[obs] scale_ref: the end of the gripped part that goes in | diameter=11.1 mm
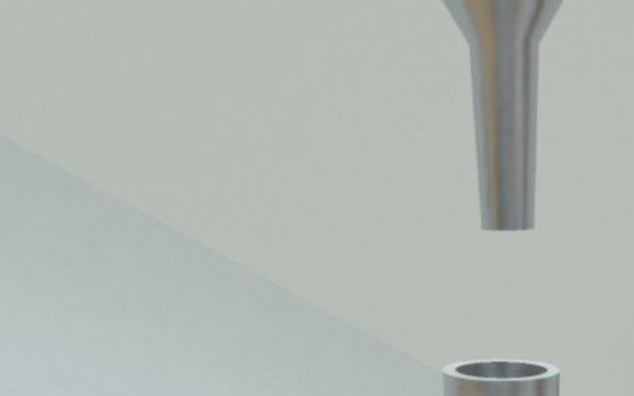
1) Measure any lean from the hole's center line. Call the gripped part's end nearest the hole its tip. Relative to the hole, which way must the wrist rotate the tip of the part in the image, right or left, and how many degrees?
Left, 2 degrees

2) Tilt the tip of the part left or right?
Left

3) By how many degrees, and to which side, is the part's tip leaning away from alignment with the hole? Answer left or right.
2 degrees, right

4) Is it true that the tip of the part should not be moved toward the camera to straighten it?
No

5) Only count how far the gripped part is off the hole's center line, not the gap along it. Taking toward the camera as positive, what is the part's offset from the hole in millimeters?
-7.4 mm

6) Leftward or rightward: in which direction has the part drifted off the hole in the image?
Rightward

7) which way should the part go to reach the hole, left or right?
left
